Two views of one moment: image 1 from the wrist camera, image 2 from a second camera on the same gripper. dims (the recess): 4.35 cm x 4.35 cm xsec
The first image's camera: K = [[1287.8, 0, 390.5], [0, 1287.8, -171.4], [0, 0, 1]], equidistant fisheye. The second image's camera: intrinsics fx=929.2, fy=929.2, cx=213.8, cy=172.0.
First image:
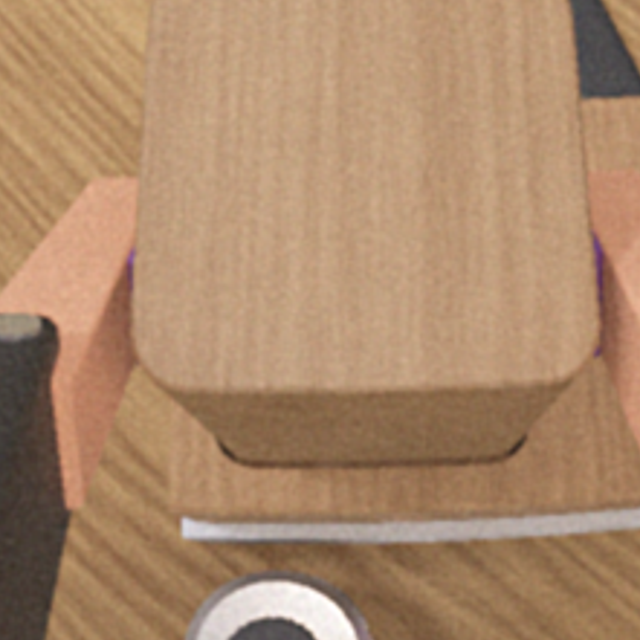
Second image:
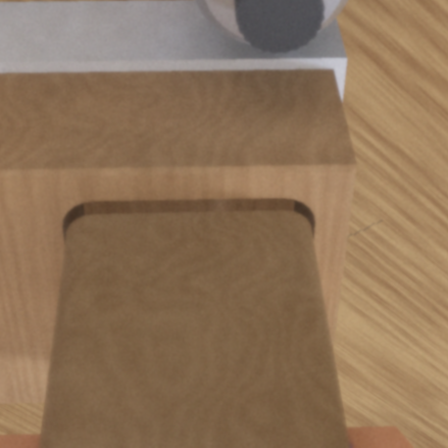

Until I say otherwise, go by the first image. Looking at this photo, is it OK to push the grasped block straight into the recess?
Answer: Yes. It's lined up and straight, so push it straight in.
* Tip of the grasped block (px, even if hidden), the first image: (369, 313)
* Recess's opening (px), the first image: (369, 317)
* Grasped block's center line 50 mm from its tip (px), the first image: (364, 215)
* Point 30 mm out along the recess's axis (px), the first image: (368, 265)
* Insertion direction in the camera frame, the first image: [-0.01, 0.56, 0.83]
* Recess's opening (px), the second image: (190, 289)
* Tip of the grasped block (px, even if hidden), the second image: (190, 297)
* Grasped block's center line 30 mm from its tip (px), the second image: (193, 437)
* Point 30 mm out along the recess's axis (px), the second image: (192, 428)
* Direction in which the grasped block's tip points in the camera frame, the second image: [-0.04, -0.62, 0.78]
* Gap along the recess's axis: 2 mm
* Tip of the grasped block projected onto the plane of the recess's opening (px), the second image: (190, 290)
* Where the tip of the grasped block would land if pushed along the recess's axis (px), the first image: (369, 316)
